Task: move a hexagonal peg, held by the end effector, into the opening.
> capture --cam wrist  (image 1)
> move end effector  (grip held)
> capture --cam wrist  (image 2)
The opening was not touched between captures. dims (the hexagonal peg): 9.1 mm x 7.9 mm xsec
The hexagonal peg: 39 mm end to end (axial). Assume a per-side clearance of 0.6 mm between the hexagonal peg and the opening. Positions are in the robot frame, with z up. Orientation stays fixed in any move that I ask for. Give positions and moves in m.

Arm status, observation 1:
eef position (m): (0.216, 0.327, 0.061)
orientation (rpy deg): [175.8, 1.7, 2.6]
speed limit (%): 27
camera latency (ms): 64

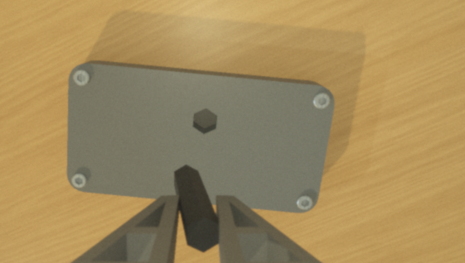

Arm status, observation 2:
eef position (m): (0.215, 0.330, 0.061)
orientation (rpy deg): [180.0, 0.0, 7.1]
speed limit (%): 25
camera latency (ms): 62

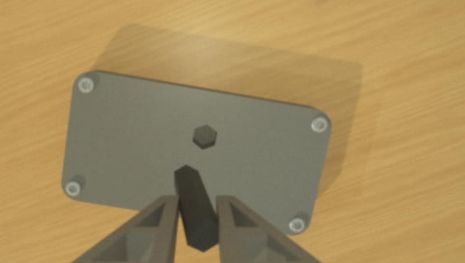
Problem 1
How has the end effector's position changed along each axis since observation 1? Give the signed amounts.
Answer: (-0.001, 0.003, 0.000)
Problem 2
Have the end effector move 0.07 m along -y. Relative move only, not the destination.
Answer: (0.000, -0.070, 0.000)
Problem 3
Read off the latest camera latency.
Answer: 62 ms
